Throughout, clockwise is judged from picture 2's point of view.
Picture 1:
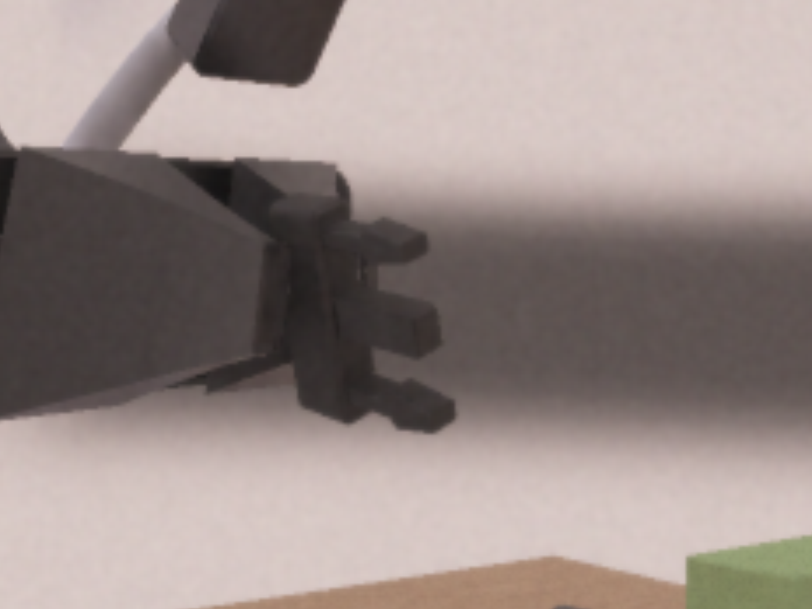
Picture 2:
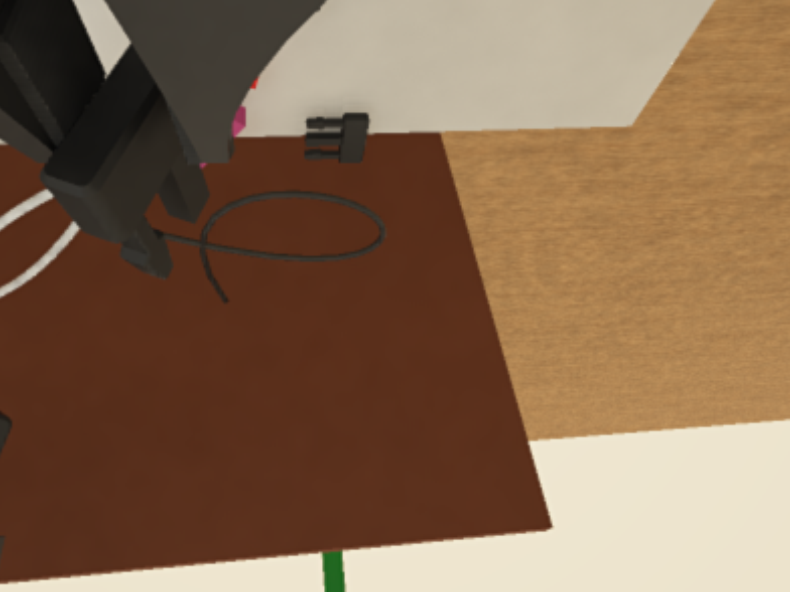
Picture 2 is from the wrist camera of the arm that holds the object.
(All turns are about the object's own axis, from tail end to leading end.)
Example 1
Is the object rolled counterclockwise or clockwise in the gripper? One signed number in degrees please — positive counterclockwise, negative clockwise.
-20
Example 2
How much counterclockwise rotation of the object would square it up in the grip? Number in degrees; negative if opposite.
20
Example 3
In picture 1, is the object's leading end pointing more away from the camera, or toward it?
Toward
